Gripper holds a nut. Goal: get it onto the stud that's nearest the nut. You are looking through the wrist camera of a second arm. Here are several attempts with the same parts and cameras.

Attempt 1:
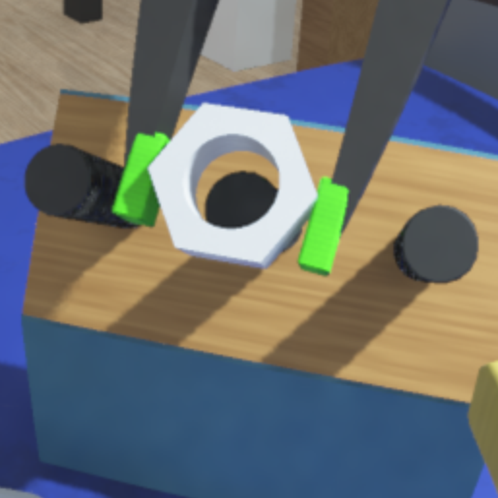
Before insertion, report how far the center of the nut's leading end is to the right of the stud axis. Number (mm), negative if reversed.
+2

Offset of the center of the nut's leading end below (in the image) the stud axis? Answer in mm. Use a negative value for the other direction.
-2

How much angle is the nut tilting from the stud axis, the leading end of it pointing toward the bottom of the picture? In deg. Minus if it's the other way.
+5

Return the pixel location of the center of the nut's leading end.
(240, 194)

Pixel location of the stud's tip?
(241, 208)

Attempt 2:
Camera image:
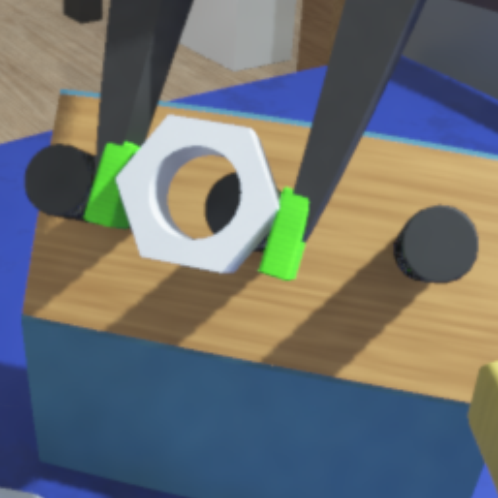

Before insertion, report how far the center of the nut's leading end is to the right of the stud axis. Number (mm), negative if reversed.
-6

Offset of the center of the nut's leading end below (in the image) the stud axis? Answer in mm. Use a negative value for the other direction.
-2

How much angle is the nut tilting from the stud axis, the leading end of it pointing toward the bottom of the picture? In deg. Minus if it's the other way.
0

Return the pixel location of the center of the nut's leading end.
(210, 198)

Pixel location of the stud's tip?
(241, 208)

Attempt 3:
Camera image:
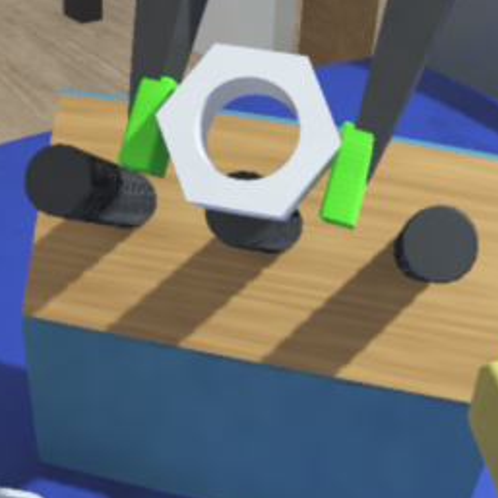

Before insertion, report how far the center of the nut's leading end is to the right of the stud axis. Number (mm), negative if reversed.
+7

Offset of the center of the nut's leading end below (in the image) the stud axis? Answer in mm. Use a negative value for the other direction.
-12

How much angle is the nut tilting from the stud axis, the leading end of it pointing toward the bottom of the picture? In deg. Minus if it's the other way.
0

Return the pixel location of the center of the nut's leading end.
(255, 141)

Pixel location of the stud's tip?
(241, 208)

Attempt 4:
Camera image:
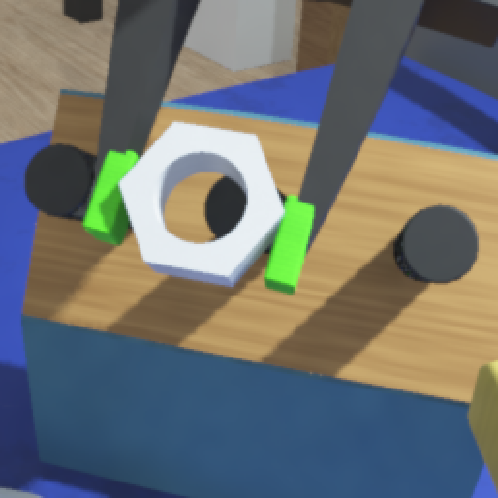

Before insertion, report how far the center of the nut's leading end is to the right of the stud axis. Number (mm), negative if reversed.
-7

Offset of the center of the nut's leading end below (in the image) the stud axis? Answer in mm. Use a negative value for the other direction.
+2

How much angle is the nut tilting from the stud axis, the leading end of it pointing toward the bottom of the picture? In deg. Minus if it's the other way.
+9

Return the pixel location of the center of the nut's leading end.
(207, 214)

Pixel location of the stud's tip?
(241, 208)

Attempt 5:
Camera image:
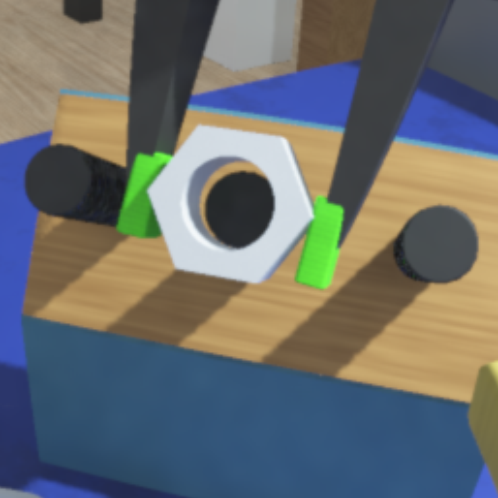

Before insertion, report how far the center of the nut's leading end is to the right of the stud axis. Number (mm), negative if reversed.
+2

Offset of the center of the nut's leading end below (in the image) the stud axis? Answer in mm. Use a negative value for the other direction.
0

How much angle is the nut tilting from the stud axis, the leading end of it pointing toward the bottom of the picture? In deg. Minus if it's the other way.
-3

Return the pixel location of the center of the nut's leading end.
(242, 205)

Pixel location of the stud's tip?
(241, 208)
